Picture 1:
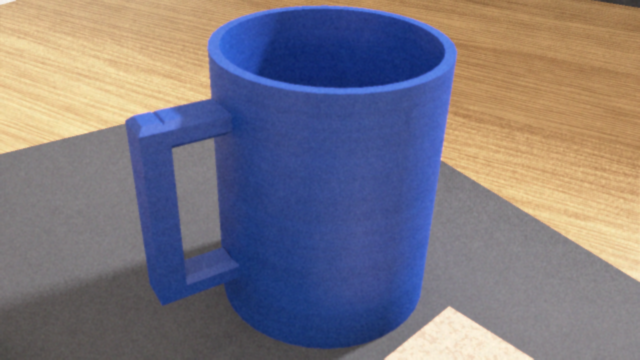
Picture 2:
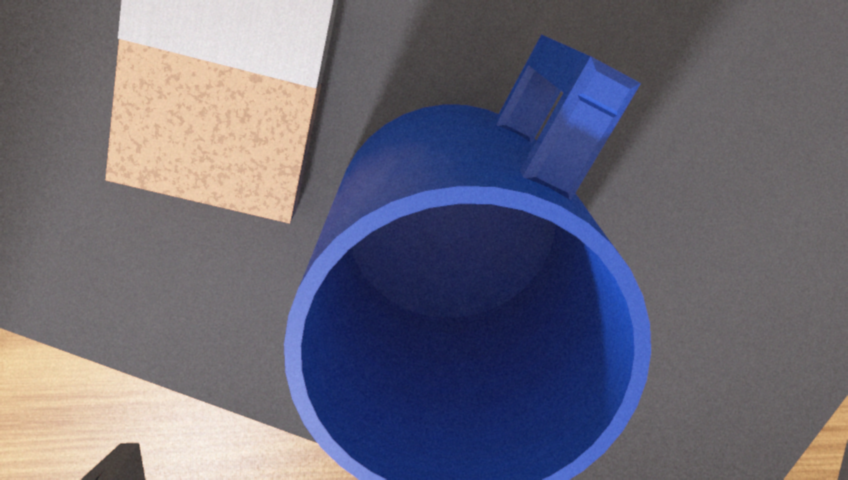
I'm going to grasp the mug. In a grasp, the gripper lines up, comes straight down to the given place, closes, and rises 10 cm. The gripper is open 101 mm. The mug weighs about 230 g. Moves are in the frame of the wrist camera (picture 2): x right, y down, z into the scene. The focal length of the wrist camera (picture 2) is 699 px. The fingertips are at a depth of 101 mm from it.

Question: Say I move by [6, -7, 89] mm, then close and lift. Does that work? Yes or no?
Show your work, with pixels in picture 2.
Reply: Open fingertips: [295, 333] and [666, 331]
Their height above the table: 59 mm
Way in: clear.
The fingers overlap it by 38 mm from their tips.
Width at the pads: 76 mm
Once gripped, the pads press on it about 10° from head-on.
Weight: about 230 g
Center of mass: [465, 247], 19 mm horizontally from the middle of where it's gripped
The pads can hold that.
Answer: Yes
